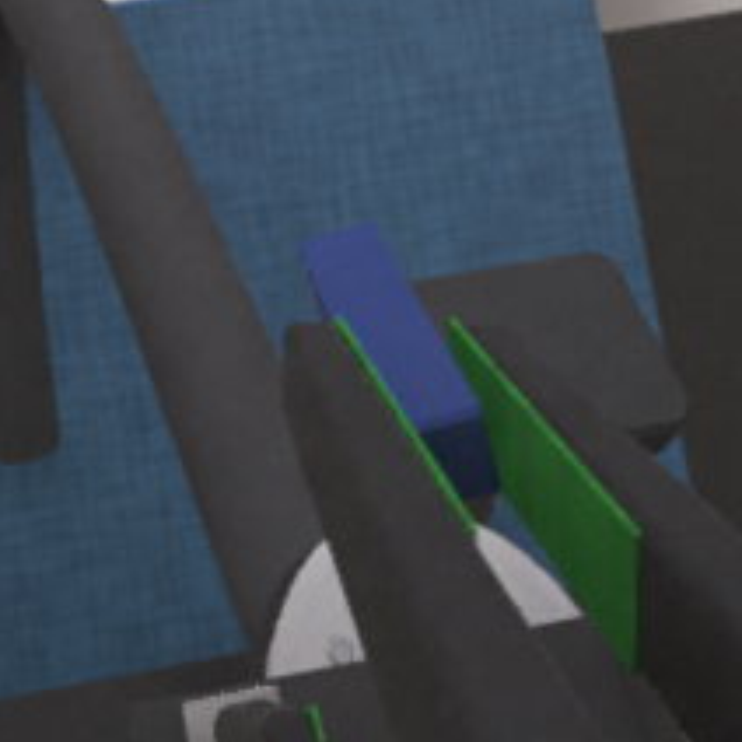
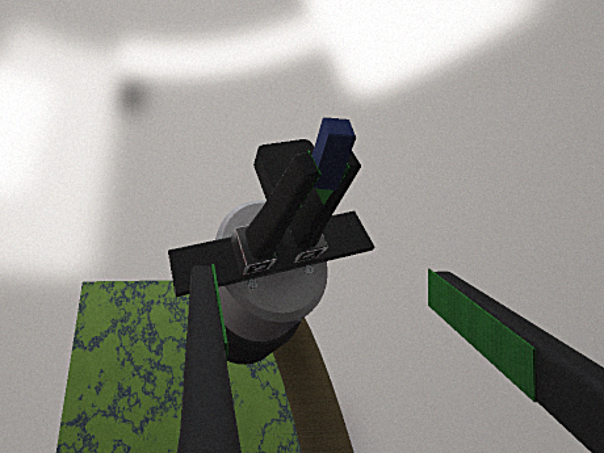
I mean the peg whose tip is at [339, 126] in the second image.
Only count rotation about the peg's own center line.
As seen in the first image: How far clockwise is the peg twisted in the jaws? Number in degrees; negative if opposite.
-20

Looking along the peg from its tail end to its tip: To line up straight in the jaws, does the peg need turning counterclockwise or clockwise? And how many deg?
clockwise, 20°

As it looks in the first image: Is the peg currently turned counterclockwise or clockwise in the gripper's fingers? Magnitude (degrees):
counterclockwise, 20°

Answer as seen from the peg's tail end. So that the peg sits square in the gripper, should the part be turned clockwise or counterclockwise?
clockwise
